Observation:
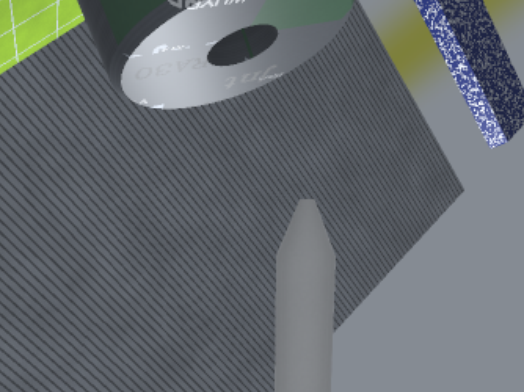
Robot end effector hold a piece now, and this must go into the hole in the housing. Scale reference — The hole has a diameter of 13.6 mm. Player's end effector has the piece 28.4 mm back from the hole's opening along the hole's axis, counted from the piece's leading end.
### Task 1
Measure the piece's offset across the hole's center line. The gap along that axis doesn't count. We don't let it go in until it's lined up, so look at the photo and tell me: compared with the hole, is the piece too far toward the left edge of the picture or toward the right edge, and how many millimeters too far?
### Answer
Toward the right edge, 2.2 mm
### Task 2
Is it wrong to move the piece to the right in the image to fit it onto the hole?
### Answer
Yes
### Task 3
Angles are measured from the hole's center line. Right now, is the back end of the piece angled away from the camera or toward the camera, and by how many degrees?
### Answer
Toward the camera, 3 degrees
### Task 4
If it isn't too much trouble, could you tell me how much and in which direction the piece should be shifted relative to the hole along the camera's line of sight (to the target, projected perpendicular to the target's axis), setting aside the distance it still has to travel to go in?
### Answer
2.8 mm toward the camera
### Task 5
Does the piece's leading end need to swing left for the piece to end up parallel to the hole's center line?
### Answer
Yes
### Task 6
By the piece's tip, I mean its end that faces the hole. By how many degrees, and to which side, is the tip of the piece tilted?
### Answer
21° to the right
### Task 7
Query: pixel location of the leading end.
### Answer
(307,199)
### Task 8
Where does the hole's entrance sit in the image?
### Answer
(242,46)
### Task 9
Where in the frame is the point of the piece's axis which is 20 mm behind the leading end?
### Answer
(304,301)
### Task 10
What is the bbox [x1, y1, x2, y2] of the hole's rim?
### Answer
[207, 24, 278, 66]
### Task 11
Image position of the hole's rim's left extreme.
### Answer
(207,61)
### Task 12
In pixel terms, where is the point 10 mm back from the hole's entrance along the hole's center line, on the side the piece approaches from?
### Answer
(262,104)
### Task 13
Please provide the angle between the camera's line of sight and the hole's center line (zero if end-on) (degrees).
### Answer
70
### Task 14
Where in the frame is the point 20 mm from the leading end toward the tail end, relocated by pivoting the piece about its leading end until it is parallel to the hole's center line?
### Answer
(339,295)
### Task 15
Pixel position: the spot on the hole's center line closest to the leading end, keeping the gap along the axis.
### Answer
(296,202)
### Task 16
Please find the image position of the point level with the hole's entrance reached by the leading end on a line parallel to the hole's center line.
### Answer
(255,47)
